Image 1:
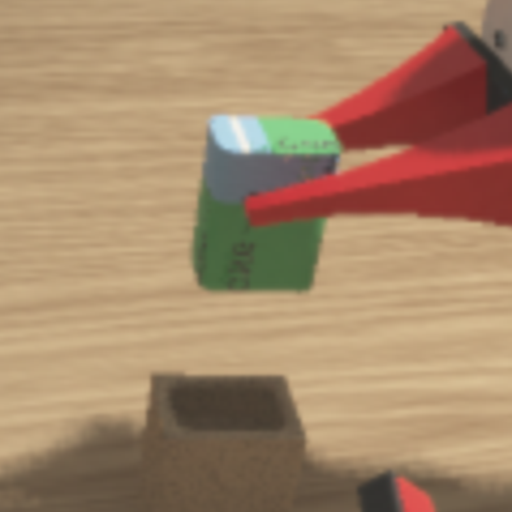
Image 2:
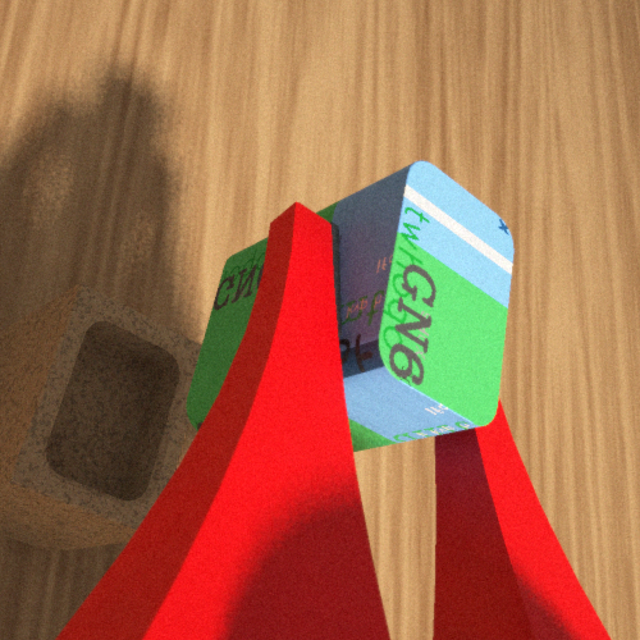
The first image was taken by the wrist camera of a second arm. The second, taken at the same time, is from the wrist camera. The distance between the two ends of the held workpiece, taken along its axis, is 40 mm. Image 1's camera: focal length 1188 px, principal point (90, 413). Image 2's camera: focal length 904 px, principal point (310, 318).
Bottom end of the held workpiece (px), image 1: (250, 272)
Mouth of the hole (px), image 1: (227, 404)
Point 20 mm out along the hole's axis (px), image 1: (237, 348)
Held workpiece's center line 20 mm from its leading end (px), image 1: (261, 206)
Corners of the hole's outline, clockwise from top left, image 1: (168, 382), (273, 383), (288, 428), (178, 427)
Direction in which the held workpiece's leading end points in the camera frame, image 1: [-0.07, 0.80, 0.60]
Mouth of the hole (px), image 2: (119, 408)
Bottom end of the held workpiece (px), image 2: (259, 358)
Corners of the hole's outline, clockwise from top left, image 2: (95, 311), (187, 358), (145, 507), (41, 466)
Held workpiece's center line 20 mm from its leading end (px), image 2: (345, 328)
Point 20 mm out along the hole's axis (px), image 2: (175, 388)
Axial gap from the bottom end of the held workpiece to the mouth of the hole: 45 mm
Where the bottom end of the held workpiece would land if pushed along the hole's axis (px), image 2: (119, 408)
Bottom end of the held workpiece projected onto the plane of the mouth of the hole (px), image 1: (227, 404)

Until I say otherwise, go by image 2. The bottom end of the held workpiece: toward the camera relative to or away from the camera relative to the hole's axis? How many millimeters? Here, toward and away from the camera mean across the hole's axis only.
0 mm
